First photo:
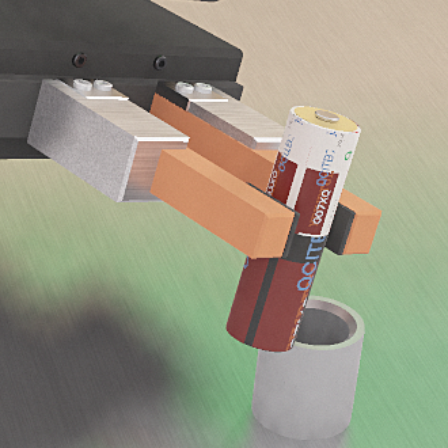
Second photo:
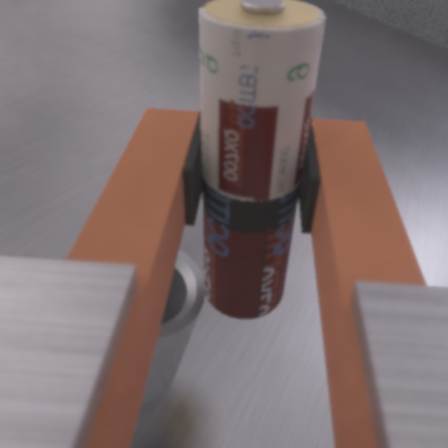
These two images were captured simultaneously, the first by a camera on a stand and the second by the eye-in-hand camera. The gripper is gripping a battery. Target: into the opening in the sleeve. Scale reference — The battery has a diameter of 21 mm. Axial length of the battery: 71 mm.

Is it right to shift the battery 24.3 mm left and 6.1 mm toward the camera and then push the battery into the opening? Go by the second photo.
No. Tilt the battery's top 14 degrees right and 4 degrees away from the camera, pivoting on its tip. Then make that move, and push it straight in.
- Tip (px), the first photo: (259, 337)
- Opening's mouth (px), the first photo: (313, 321)
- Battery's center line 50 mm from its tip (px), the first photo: (306, 182)
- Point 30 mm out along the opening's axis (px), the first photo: (325, 237)
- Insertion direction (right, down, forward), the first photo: [-0.06, 0.86, 0.52]
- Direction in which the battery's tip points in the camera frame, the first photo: [-0.24, 0.91, 0.35]
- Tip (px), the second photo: (244, 286)
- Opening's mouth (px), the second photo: (145, 282)
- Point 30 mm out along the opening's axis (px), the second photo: (168, 193)
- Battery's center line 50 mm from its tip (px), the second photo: (255, 116)
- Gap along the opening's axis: 4.3 mm
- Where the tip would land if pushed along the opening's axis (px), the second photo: (239, 296)
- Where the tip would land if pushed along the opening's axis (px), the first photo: (257, 349)
